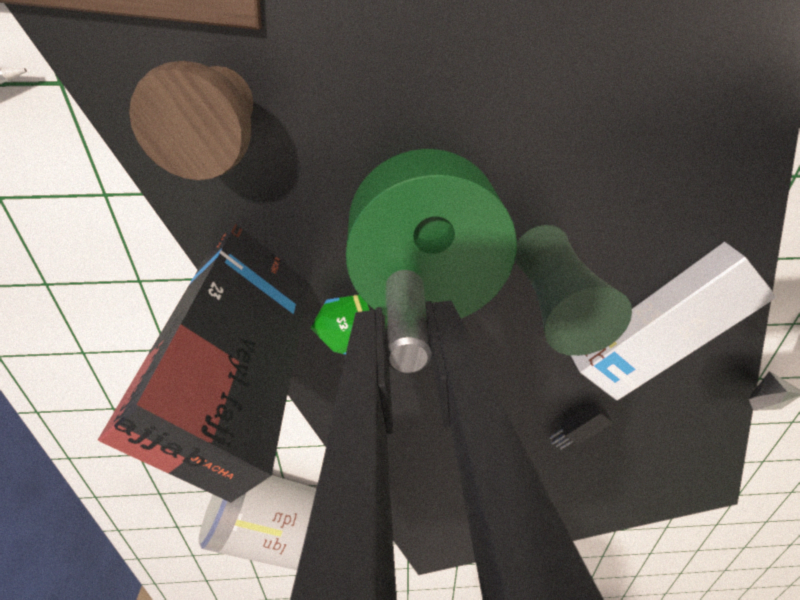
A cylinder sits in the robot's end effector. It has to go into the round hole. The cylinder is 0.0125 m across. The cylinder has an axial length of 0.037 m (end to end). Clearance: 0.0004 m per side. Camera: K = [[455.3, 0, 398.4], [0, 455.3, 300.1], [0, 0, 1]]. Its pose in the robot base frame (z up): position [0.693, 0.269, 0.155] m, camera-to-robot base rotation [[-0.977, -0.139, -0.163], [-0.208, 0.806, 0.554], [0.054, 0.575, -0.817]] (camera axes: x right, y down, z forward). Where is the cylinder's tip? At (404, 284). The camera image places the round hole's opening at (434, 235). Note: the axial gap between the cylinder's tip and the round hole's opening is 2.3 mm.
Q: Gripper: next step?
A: Move the cylinder 12.3 mm to the right and 14.7 mm nearer to the camera. Then push it straight in.
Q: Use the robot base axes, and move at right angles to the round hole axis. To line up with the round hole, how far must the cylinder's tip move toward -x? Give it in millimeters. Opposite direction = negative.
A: 5.8
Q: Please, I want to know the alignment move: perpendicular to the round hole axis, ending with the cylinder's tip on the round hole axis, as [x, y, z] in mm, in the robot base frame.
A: [-5.8, -18.2, 0.0]
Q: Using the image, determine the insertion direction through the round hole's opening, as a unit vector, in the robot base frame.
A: [0.00, 0.00, -1.00]
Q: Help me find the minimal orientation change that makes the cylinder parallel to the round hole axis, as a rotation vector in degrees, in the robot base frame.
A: [0, -2, 0]
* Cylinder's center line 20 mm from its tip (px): (406, 320)
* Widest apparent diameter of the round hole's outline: 42 px
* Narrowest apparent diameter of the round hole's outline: 37 px
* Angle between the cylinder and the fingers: 2.5°
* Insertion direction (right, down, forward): [-0.05, -0.57, 0.82]
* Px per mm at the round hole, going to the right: 3.2
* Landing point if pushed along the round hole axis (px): (404, 280)
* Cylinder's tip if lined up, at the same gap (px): (434, 238)
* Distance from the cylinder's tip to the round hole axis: 19.1 mm
